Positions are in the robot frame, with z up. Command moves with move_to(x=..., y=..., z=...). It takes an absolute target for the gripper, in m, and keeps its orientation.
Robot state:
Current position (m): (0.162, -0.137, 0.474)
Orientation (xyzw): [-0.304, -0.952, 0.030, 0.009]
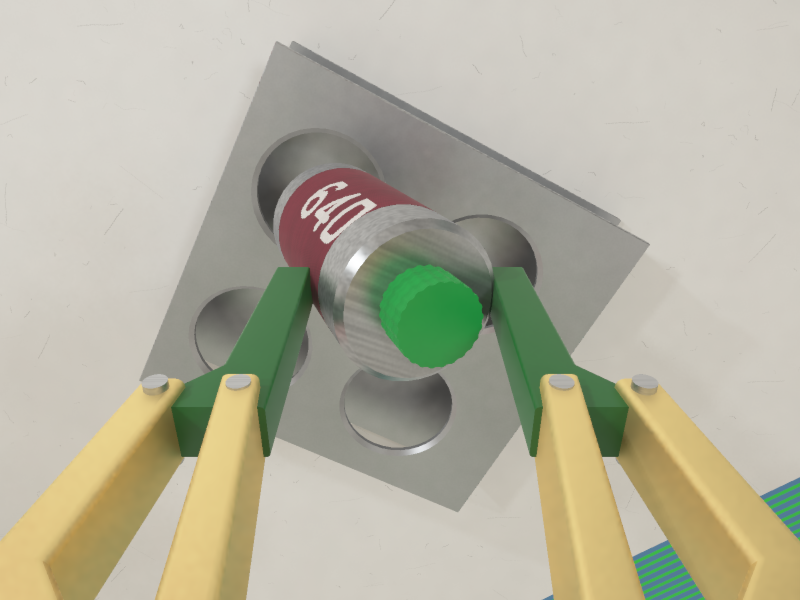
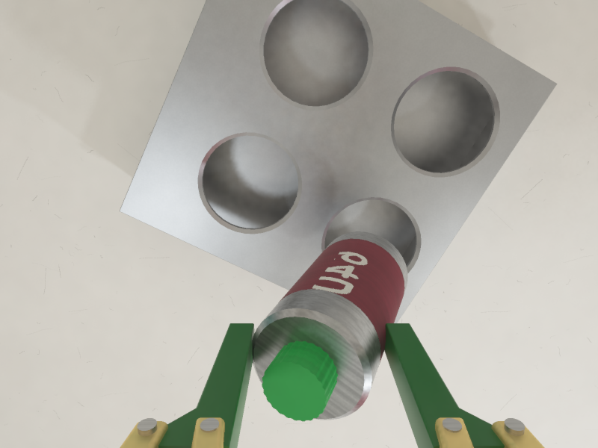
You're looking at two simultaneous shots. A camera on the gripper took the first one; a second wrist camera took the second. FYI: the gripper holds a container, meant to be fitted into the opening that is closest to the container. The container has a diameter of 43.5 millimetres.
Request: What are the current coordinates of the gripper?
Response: (0.162, -0.137, 0.474)
